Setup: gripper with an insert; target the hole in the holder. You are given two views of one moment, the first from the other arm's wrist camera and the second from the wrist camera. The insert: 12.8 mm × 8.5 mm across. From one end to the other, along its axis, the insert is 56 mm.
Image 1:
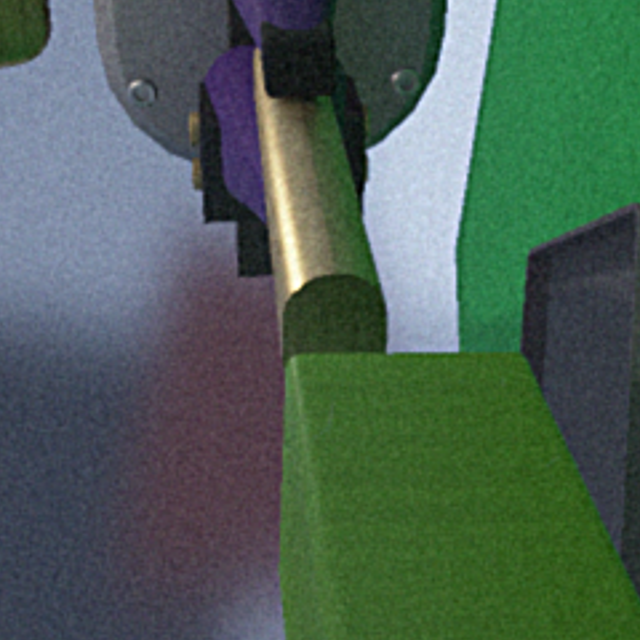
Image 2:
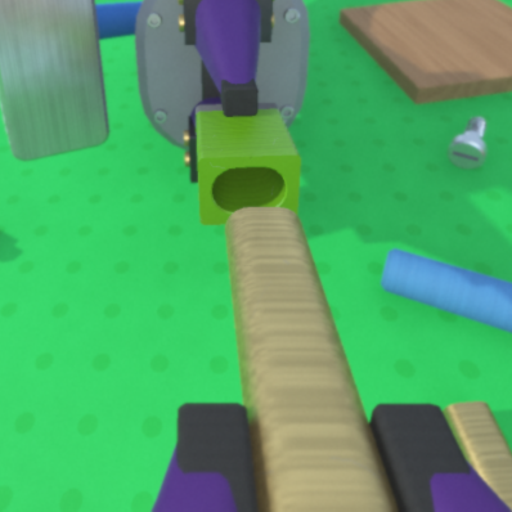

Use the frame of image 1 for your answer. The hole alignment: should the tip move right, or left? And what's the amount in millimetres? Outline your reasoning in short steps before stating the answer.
Tip at [334, 340], hole at [397, 474]
Gap along the axis ≈ 15.6 mm
Pushed straight in, it lands at [363, 480]
Its miss has a component of 34.0 px left
Scale that way ≈ 14.95 px/mm
Offset = 34.0 / 14.95 = 2.3 mm
=> 2.3 mm right
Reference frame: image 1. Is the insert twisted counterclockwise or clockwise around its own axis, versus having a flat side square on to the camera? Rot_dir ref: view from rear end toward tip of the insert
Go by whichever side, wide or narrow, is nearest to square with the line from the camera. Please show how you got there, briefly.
Across its tip, its midline runs from [282, 342] to [387, 338]
Square to the camera, that would run from [283, 349] to [387, 331]
So it's rolled about 9° counterclockwise
=> counterclockwise
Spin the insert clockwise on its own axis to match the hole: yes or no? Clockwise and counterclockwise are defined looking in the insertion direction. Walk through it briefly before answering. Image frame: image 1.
Across its tip, its midline runs from [282, 342] to [387, 338]
Matched to the hole, that would run from [282, 340] to [387, 340]
So it's rolled about 3° clockwise
=> no
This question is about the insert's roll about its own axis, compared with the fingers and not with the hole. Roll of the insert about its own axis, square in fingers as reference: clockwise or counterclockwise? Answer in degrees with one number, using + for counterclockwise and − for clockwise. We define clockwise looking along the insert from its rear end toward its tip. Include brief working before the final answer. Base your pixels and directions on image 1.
Across its tip, its midline runs from [282, 342] to [387, 338]
Square in the fingers, that would run from [282, 342] to [387, 338]
So it's rolled about 0°
=> 0
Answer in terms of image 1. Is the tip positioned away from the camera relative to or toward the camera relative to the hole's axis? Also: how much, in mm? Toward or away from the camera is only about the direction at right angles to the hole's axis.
0.0 mm
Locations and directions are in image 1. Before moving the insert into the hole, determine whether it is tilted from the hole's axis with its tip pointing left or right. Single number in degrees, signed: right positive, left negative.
-1
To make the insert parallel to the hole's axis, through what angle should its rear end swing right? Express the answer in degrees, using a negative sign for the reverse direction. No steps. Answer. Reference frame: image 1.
-1
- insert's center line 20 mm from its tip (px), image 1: [312, 216]
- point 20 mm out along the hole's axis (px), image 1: [354, 303]
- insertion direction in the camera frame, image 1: [0.02, 0.40, -0.92]
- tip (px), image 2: [263, 228]
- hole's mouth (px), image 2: [249, 191]
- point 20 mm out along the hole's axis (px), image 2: [263, 256]
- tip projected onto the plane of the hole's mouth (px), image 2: [252, 181]
